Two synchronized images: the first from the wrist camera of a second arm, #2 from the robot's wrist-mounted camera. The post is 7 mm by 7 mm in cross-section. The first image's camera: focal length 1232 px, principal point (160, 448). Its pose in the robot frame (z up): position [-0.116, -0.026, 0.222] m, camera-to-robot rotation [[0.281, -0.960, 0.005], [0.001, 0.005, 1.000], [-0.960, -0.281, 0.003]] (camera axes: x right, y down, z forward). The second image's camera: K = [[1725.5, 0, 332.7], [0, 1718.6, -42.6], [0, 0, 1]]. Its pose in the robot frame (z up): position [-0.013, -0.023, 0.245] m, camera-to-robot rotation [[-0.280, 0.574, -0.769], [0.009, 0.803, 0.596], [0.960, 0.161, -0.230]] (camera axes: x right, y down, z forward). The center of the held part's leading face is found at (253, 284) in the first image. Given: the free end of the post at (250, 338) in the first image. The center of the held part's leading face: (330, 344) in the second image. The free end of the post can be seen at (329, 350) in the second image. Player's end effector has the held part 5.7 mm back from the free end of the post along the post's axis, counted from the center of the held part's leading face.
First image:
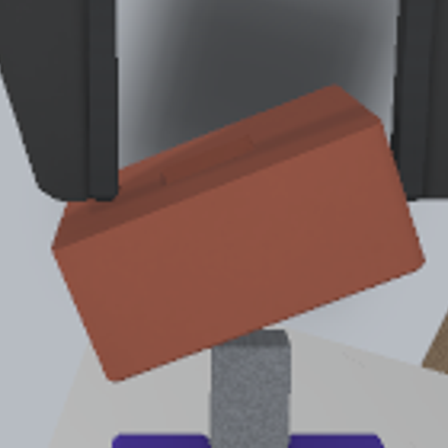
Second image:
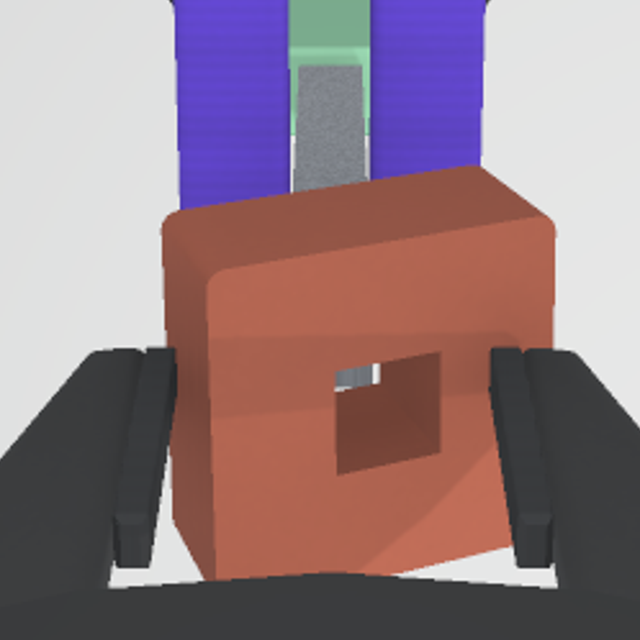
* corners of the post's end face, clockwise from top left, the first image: (211, 329), (285, 329), (291, 347), (213, 347)
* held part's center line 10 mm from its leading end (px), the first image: (213, 177)
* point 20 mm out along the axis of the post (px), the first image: (254, 113)
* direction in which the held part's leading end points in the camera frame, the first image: [0.36, 0.86, 0.35]
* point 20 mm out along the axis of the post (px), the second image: (328, 498)
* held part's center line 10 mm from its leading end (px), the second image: (380, 402)
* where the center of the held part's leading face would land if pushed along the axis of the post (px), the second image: (330, 308)
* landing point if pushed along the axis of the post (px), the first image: (251, 348)
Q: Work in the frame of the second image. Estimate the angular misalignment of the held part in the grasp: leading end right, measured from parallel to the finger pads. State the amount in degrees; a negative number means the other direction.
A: -21
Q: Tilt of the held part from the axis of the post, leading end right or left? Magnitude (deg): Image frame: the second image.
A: 21 deg left
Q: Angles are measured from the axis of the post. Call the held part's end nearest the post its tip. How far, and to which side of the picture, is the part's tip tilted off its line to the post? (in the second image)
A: 21° to the left
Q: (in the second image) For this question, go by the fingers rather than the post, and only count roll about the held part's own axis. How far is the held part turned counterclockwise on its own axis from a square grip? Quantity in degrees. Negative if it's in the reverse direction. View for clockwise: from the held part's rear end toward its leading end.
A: 1
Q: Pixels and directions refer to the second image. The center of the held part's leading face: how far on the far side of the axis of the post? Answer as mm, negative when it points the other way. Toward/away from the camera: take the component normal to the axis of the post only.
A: -3.9
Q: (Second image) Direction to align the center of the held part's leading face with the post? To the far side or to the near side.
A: far side
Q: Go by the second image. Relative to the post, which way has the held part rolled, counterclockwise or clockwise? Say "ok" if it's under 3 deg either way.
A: ok
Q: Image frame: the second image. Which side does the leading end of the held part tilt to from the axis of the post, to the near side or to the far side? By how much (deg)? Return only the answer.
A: 5 deg to the far side
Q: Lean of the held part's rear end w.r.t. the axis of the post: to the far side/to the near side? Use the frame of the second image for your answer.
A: near side
